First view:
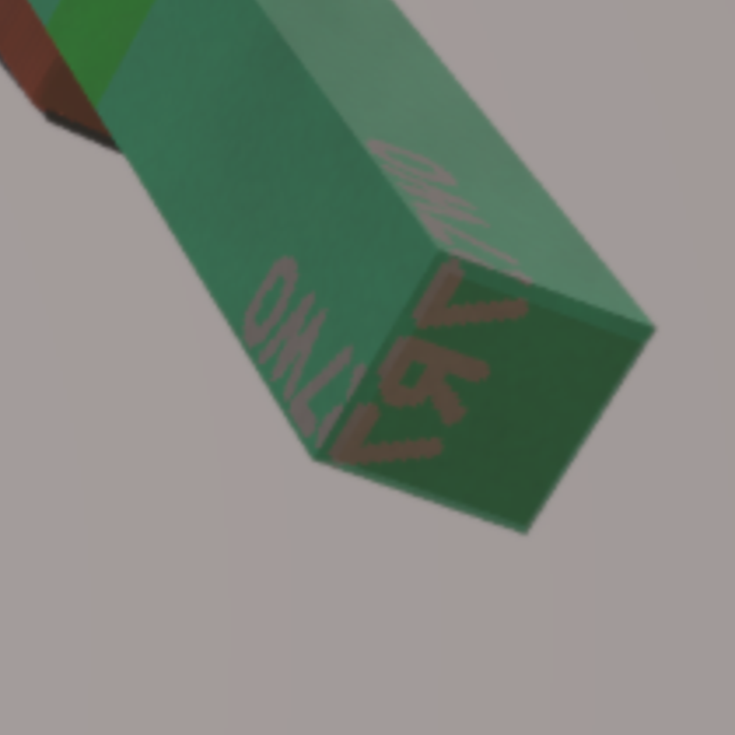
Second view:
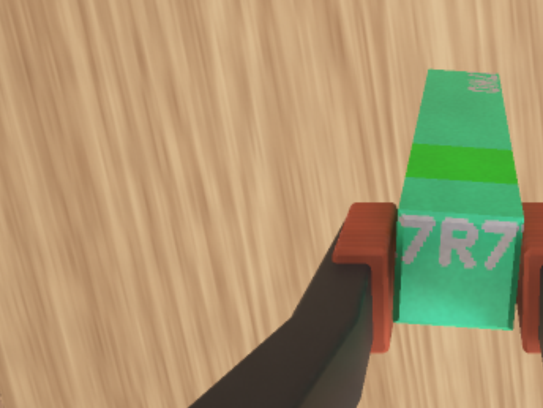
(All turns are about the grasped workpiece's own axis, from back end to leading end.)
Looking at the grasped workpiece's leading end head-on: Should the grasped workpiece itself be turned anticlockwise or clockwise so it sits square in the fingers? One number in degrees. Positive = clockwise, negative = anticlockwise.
4
